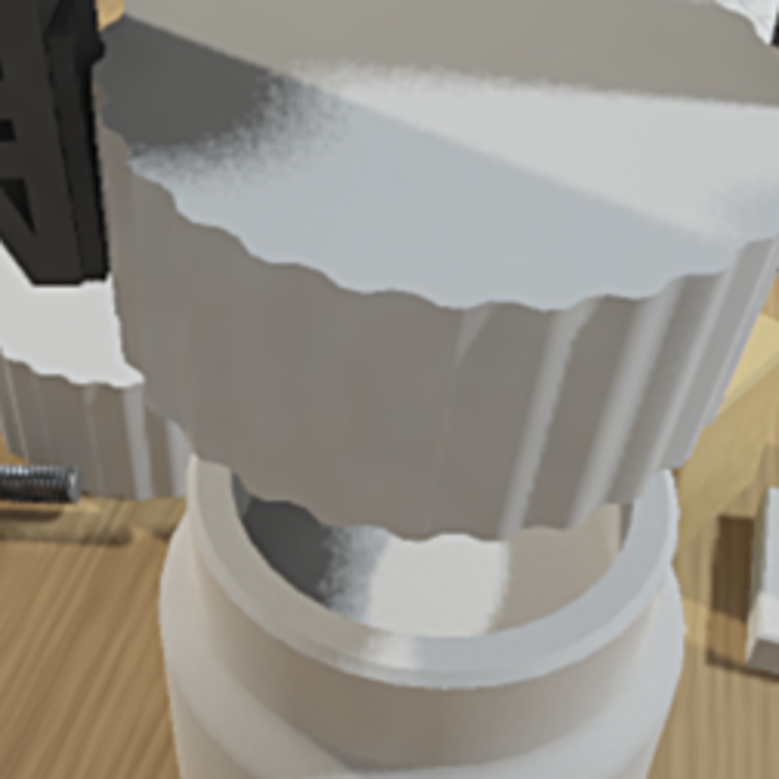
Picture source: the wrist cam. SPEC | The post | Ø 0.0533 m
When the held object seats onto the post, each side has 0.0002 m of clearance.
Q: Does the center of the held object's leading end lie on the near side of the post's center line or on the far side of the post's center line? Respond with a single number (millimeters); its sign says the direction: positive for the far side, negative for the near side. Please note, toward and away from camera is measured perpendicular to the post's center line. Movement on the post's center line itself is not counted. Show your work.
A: Bottom at (422, 291), post at (431, 467)
Gap along the axis ≈ 25.2 mm
Pushed straight on, it lands at (408, 473)
Its miss has a component of 8.7 px to the near side
Scale that way ≈ 6.76 px/mm
Offset = 8.7 / 6.76 = 1.3 mm
Answer: -1.3

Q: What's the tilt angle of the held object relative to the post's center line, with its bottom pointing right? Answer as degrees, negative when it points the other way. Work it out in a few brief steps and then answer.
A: Bottom at (422, 291)
20 mm back along its center line: (448, 114)
If it were straight, that would be at (437, 104)
The difference has a component of 12.6 px right
At about 11.97 px/mm, that's 12.6 / 11.97 = 1.1 mm
Its top leans asin(1.1 / 20) = 3° that way, so its bottom points left
Answer: -3

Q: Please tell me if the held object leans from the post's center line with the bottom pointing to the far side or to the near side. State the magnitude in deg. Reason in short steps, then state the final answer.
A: If it were straight, the held object would be seen about 52° from end-on
It's seen about 48° from end-on
Its top leans 52 - 48 = 4° to the near side, so its bottom points to the far side
Answer: Far side, 4 degrees

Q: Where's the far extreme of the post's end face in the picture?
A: (442, 319)

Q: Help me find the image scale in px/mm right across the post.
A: 9.2

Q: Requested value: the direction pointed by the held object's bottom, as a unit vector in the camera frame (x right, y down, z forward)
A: [-0.07, 0.73, 0.68]
